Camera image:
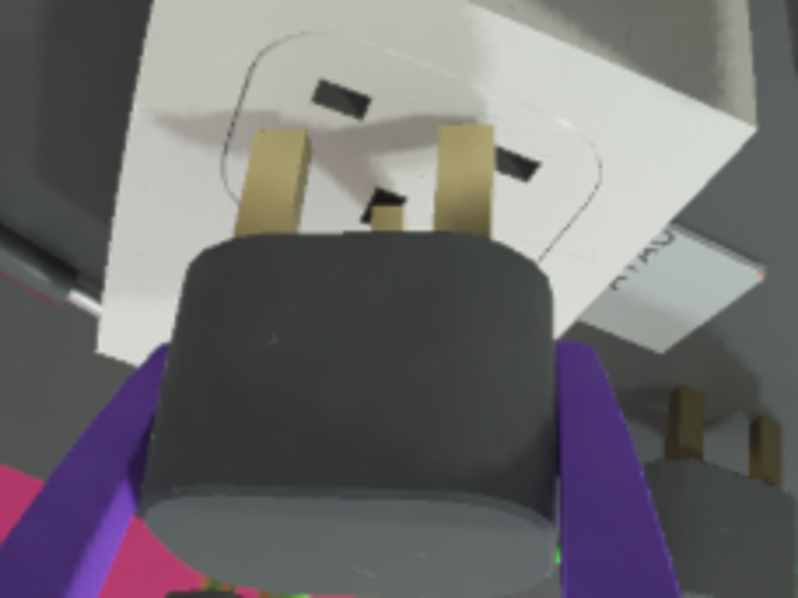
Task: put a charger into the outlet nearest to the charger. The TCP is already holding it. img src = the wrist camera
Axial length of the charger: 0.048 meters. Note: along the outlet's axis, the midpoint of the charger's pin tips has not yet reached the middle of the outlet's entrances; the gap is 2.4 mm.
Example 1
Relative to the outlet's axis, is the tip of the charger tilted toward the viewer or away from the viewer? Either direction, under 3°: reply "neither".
neither
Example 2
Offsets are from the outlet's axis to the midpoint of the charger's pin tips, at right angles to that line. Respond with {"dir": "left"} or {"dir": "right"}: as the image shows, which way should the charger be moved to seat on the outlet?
{"dir": "right"}
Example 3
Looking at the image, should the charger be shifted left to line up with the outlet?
No
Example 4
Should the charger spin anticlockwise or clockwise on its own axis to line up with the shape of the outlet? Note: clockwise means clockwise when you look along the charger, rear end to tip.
clockwise
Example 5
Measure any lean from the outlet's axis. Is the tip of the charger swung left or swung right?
It's swung left.
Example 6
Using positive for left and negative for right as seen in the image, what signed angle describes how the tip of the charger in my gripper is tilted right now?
6°
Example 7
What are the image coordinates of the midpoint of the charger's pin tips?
x=385, y=186
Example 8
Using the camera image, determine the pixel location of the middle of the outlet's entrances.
x=401, y=177
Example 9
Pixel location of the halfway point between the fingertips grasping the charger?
x=371, y=354
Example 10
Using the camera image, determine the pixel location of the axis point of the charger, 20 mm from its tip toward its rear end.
x=370, y=322
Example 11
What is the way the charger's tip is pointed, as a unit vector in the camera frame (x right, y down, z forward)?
[0.00, -0.84, 0.55]
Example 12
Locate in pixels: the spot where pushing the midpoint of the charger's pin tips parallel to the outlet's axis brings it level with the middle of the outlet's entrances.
x=389, y=172
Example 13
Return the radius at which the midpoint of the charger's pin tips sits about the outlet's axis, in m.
0.0017
